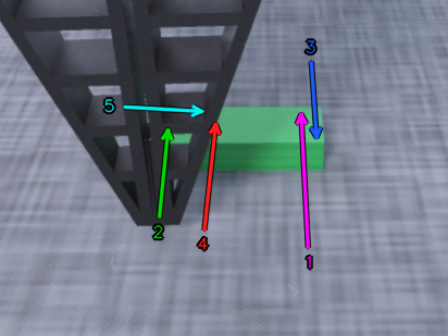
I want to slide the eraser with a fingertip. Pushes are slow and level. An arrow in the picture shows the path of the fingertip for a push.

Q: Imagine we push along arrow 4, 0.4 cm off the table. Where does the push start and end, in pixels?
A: From (204, 229) to (215, 124)

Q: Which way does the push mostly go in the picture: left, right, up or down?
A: up

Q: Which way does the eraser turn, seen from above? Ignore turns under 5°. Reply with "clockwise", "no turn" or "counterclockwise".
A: clockwise
